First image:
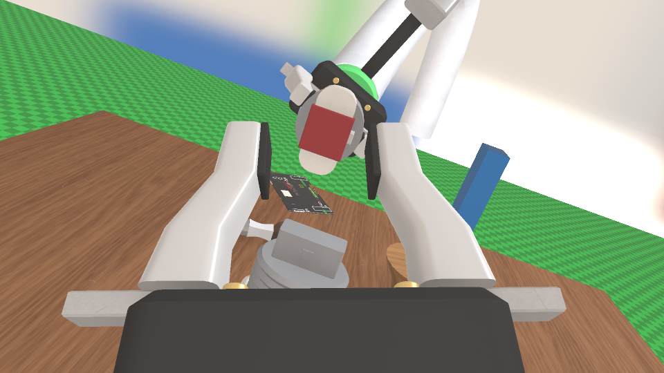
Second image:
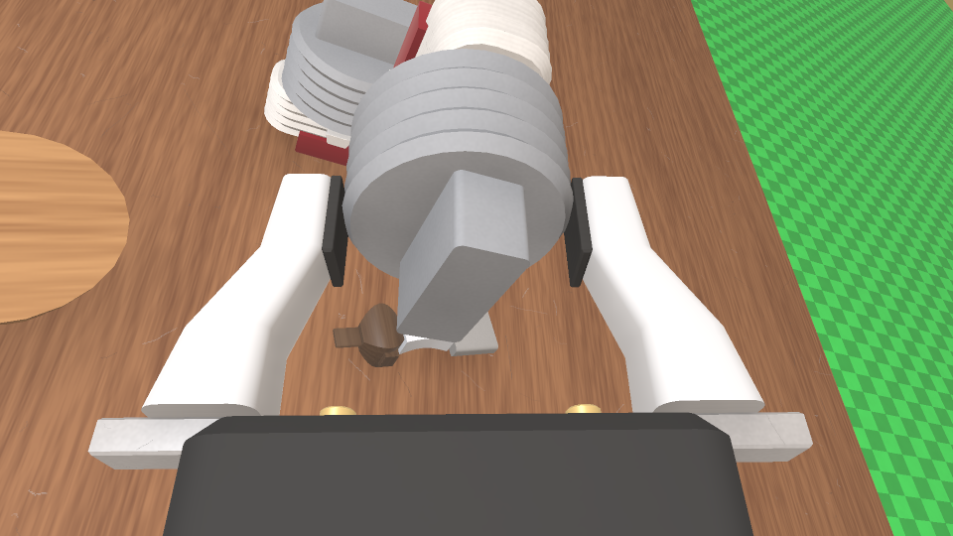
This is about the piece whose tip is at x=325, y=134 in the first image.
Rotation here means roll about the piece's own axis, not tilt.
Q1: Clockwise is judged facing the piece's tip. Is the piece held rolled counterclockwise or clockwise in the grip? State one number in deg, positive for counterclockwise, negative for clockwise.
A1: 21
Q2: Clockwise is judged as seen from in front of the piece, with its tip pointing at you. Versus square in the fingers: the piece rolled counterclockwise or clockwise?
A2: Counterclockwise
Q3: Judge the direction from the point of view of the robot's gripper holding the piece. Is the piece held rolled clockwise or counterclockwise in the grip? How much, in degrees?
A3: 21° clockwise
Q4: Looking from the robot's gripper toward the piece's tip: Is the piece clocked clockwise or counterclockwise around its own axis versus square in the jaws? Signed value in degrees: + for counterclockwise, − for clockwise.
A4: -21
